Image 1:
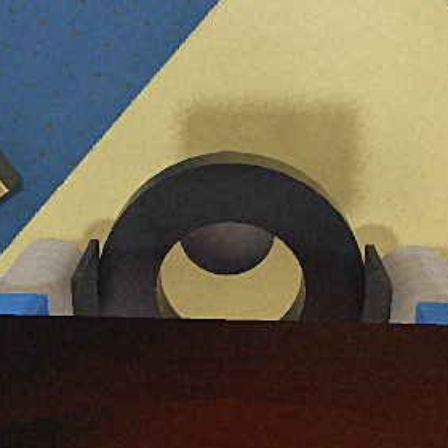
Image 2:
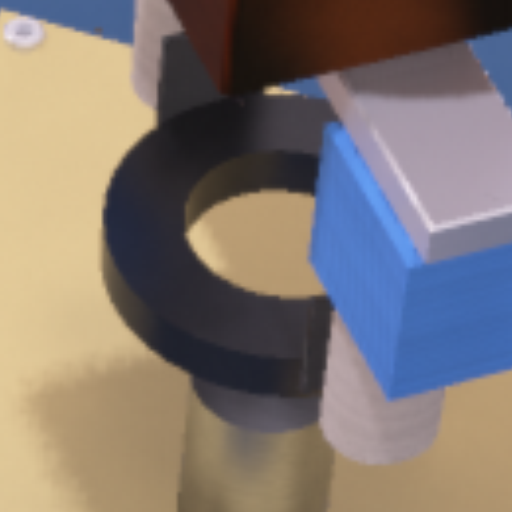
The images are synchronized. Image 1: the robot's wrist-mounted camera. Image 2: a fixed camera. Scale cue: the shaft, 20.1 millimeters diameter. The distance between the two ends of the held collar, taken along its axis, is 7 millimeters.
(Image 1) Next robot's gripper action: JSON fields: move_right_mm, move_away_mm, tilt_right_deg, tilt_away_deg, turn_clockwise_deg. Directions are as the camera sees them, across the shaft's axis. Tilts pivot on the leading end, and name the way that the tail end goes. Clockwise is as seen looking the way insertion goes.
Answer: {"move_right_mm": -1.0, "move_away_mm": -0.6, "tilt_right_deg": 0, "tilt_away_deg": 0, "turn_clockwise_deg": 0}
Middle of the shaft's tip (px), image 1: (226, 231)
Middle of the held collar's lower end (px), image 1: (230, 274)
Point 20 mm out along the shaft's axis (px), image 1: (225, 271)
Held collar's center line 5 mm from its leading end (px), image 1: (230, 286)
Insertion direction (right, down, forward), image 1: [0.04, -0.31, 0.95]
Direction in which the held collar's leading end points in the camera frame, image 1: [0.04, -0.31, 0.95]
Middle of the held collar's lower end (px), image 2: (281, 263)
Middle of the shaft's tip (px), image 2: (267, 375)
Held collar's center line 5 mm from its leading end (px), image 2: (284, 235)
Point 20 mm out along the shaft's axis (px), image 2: (280, 268)
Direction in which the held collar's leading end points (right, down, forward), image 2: [-0.04, 0.63, 0.78]
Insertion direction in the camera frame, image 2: [-0.04, 0.63, 0.78]
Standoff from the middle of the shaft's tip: 19.6 mm
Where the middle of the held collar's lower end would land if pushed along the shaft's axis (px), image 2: (269, 368)
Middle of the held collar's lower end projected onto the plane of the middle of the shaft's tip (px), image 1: (231, 234)
